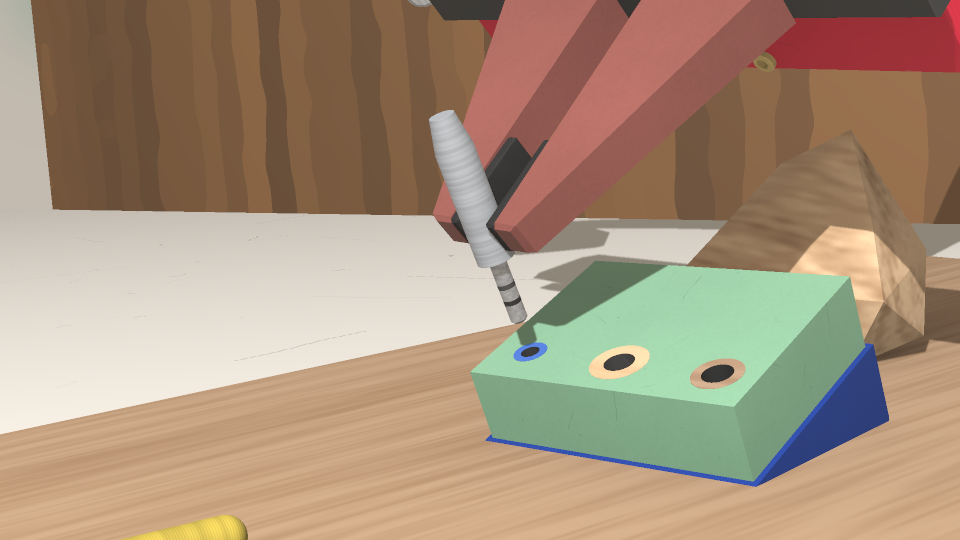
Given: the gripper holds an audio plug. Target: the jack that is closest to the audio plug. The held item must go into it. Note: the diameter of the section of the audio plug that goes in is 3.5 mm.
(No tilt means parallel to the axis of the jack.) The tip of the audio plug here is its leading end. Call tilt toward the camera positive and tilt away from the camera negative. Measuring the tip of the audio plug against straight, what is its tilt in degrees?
+3°
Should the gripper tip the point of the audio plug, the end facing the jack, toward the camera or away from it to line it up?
Away from it
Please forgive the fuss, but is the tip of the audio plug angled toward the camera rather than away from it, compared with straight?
Yes
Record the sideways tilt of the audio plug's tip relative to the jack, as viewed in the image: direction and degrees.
Right, 3°
